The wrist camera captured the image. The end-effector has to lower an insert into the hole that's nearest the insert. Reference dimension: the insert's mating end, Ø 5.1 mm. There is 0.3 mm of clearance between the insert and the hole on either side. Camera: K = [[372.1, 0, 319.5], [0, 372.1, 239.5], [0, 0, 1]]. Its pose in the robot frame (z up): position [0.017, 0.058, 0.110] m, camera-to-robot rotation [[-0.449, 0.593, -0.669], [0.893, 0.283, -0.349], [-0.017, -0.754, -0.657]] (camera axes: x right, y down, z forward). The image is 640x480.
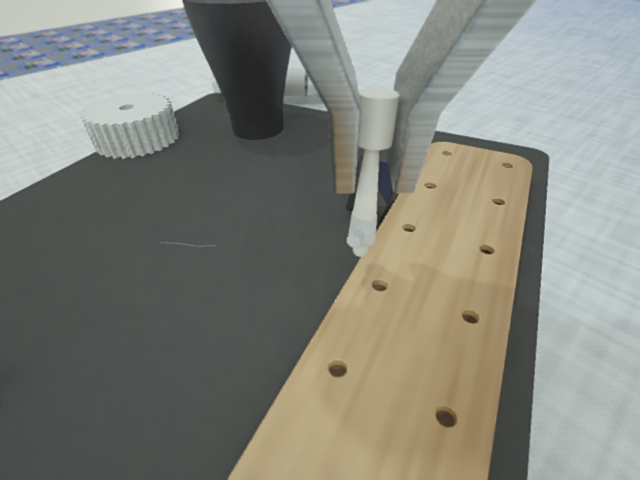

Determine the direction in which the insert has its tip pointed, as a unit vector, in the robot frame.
[0.09, -0.01, -1.00]

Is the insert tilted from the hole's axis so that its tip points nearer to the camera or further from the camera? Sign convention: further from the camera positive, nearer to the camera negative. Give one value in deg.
-5

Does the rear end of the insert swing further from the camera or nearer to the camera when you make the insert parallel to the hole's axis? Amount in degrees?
5° nearer

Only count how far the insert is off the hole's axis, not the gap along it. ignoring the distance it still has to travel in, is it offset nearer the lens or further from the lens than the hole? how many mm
further from the lens, 2.0 mm

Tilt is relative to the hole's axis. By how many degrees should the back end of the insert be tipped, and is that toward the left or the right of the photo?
2°, toward the left.

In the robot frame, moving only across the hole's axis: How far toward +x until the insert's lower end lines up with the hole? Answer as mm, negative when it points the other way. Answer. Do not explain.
-0.5

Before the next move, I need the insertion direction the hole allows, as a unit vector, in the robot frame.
[0.00, 0.00, -1.00]

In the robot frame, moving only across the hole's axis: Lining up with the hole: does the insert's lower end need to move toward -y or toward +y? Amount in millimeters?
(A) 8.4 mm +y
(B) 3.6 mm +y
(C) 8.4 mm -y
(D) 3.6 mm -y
A

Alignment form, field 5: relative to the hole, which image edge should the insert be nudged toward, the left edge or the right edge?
Right edge

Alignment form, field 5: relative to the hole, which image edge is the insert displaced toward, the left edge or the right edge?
Left edge

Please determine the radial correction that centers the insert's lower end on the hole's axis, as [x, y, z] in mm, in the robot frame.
[-0.5, 8.4, 0.0]
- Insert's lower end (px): (359, 252)
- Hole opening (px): (379, 285)
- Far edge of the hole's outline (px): (380, 279)
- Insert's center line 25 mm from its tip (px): (367, 188)
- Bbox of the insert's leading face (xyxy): [353, 249, 365, 256]
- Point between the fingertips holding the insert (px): (370, 168)
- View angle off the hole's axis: 43°
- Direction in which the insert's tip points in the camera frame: [-0.03, 0.80, 0.59]
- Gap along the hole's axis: 13.1 mm
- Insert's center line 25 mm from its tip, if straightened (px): (364, 192)
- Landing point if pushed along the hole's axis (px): (358, 278)
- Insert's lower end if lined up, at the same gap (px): (383, 259)
